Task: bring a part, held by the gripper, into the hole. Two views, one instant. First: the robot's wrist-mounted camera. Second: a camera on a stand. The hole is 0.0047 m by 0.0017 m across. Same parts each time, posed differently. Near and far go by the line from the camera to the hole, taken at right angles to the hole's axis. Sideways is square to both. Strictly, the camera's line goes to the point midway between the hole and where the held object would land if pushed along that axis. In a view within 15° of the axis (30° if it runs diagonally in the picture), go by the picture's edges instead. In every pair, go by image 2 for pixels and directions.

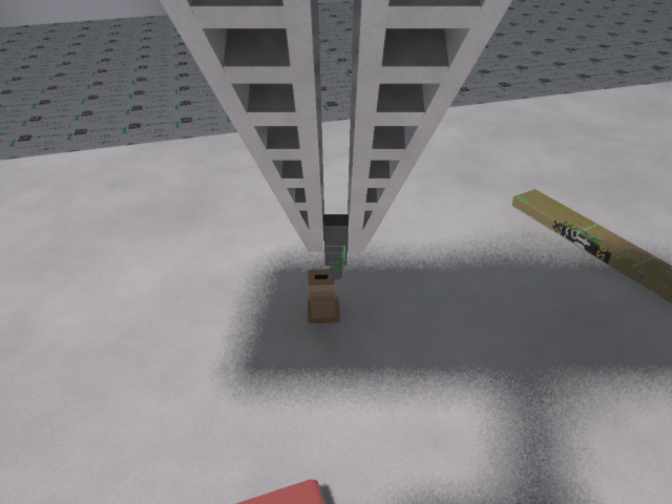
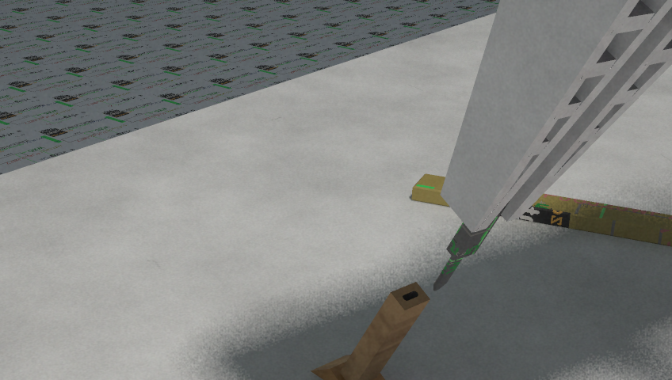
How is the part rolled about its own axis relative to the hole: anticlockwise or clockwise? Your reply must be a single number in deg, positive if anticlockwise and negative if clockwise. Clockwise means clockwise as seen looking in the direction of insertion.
-2
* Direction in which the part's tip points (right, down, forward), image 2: [-0.33, 0.68, 0.65]

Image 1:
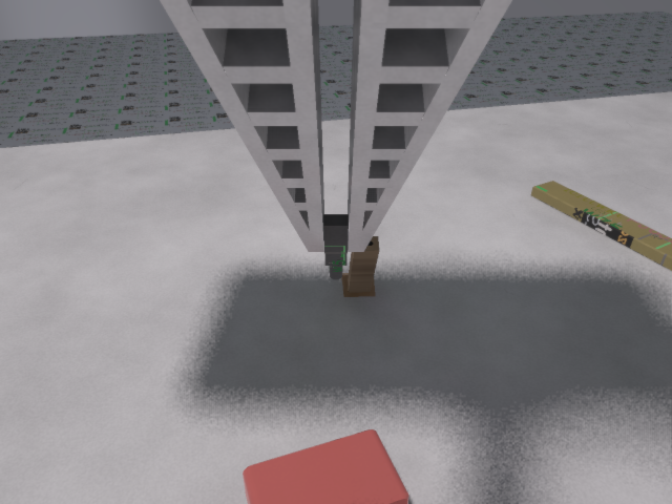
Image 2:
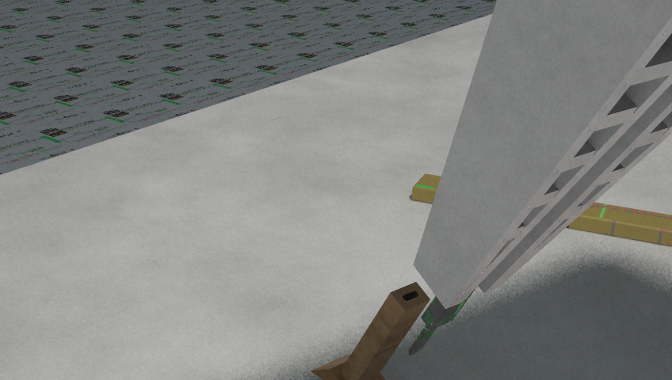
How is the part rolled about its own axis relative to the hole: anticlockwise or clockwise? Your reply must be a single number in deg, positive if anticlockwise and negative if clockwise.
-2
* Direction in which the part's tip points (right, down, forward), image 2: [-0.32, 0.65, 0.69]

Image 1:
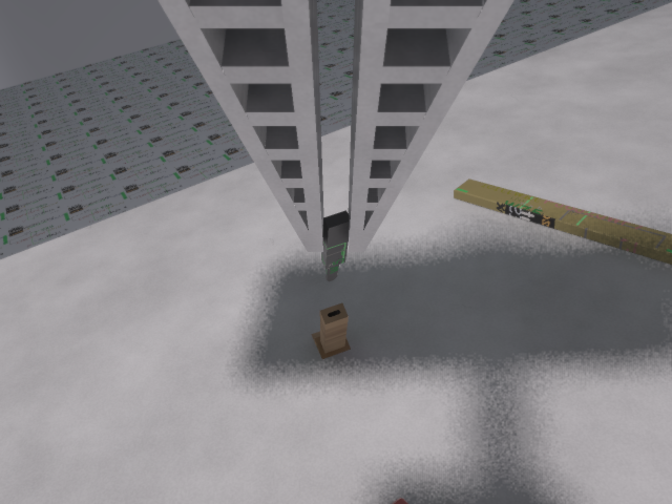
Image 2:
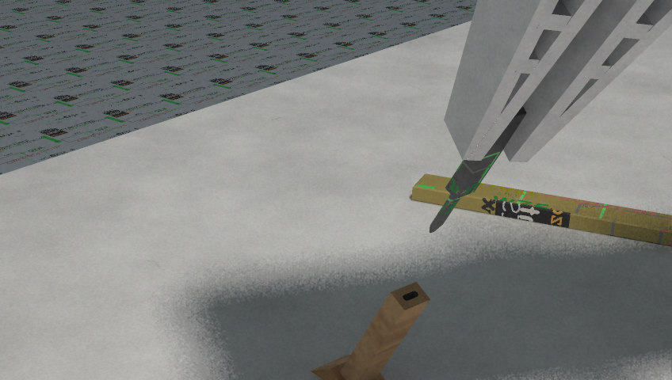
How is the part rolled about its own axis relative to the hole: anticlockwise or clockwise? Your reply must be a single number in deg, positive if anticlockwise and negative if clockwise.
2
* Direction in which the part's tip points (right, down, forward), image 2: [-0.36, 0.67, 0.65]

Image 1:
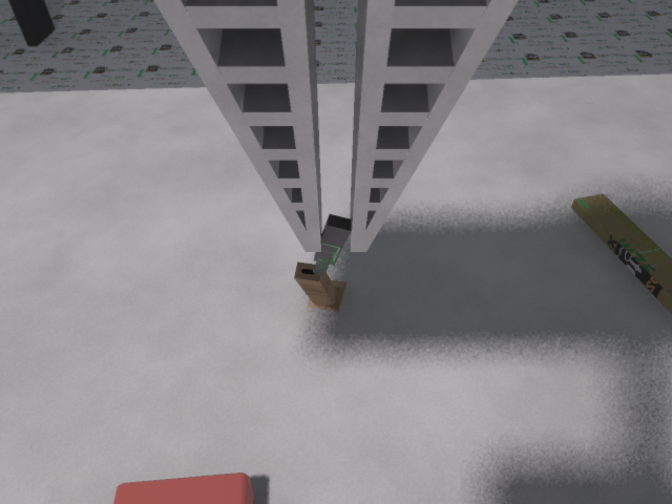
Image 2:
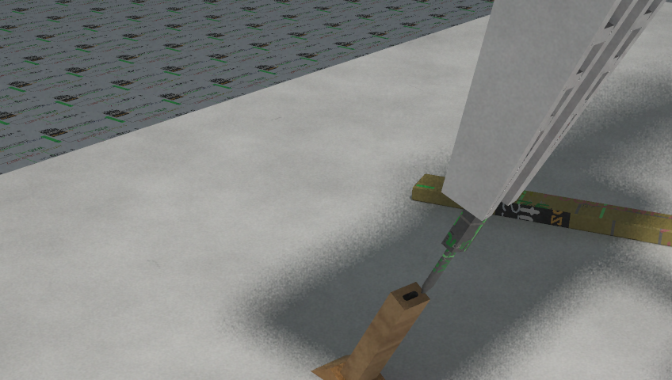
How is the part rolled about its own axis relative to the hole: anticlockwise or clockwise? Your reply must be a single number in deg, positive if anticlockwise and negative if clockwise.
0
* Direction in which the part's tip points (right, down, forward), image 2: [-0.47, 0.79, 0.39]

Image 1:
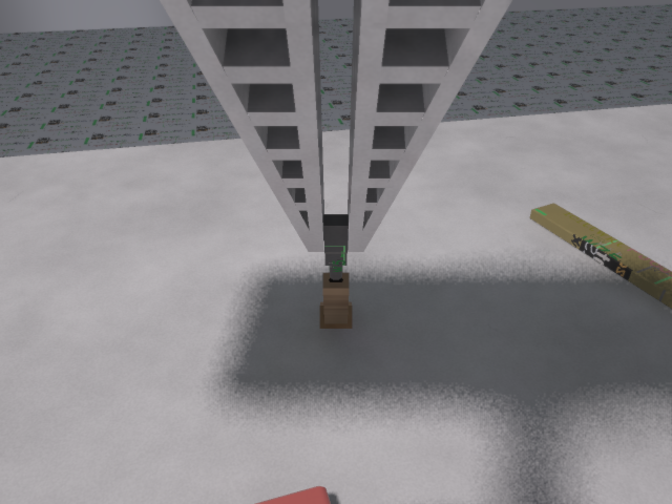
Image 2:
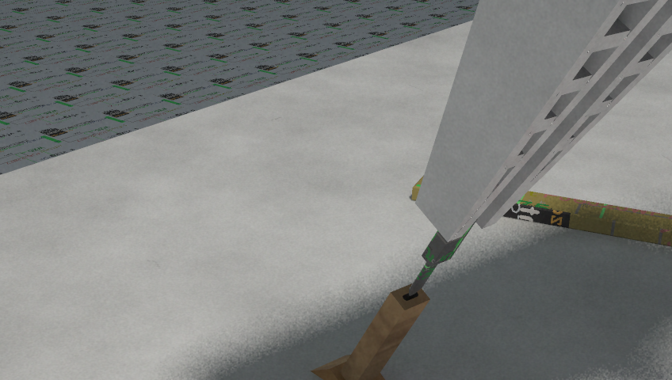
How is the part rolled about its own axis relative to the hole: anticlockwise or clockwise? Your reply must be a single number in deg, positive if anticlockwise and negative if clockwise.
0
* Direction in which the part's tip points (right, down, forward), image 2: [-0.34, 0.67, 0.66]

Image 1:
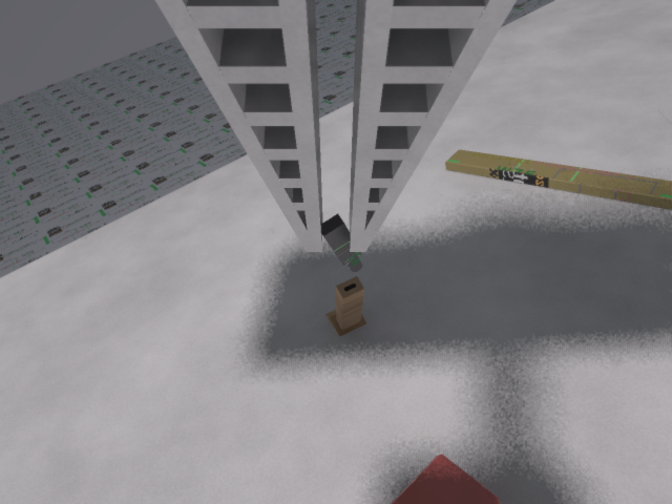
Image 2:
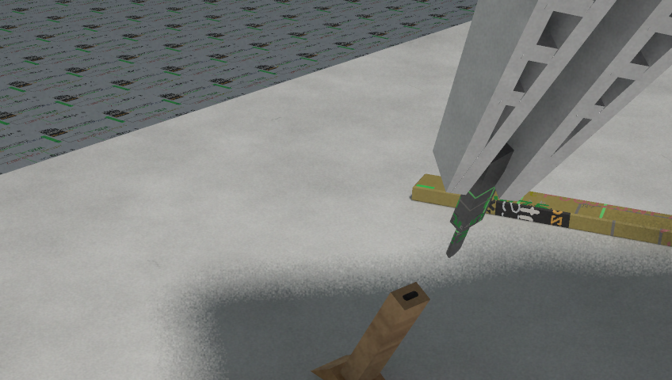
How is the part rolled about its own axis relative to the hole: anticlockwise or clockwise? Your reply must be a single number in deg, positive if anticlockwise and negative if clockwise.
3
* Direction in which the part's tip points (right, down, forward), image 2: [-0.13, 0.59, 0.80]
